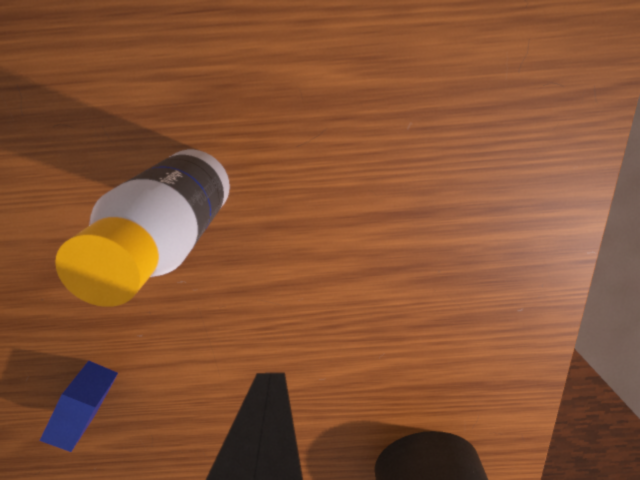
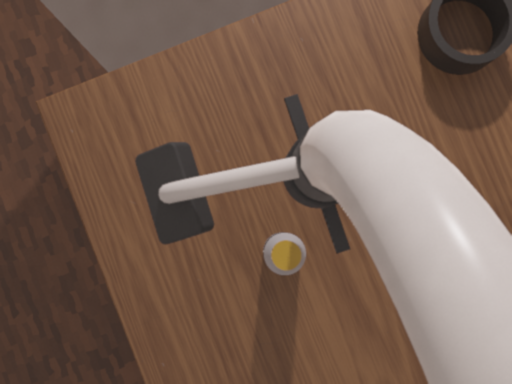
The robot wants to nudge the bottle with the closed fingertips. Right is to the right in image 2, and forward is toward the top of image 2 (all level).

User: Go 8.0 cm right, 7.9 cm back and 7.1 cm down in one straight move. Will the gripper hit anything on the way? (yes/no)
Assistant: no
